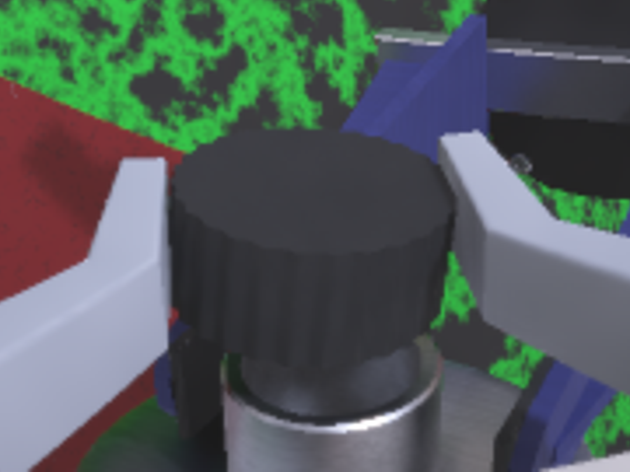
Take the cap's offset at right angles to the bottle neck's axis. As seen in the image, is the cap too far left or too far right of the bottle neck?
Too far left
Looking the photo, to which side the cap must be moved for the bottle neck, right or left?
Right
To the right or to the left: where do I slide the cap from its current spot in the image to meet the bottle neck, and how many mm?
To the right, 2.8 mm
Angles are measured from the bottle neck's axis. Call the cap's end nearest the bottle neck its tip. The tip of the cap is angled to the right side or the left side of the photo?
It is angled to the left side.
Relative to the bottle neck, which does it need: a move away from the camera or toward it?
toward
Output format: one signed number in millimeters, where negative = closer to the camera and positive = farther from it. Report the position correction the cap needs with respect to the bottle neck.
-3.6
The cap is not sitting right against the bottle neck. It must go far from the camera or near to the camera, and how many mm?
Near to the camera, by 3.6 mm.
